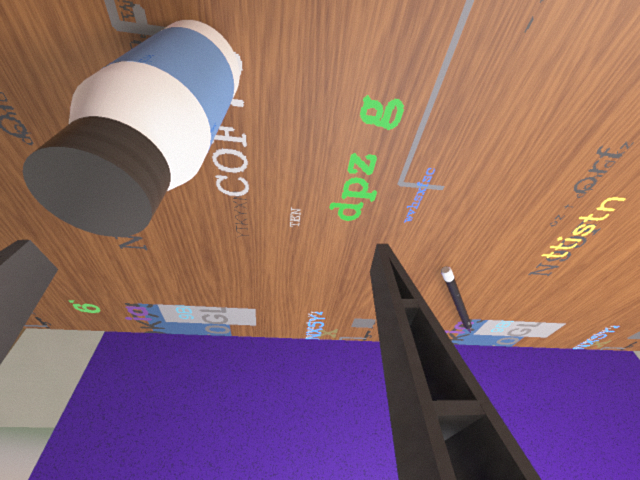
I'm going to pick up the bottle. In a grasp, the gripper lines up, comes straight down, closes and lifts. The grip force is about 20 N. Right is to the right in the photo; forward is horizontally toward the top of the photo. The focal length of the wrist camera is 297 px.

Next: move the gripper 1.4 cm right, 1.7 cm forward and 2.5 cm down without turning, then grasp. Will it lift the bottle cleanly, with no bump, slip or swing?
No

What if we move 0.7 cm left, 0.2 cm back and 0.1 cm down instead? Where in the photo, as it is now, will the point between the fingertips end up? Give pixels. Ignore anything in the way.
(192, 259)

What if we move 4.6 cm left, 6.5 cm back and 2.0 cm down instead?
(163, 313)
